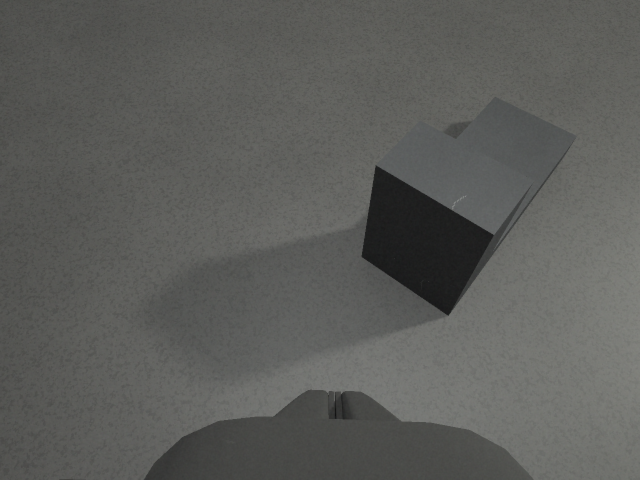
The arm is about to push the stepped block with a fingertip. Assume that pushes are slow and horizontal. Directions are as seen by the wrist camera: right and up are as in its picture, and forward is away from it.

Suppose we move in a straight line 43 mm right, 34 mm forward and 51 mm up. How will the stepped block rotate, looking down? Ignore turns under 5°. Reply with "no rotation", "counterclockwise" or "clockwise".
no rotation
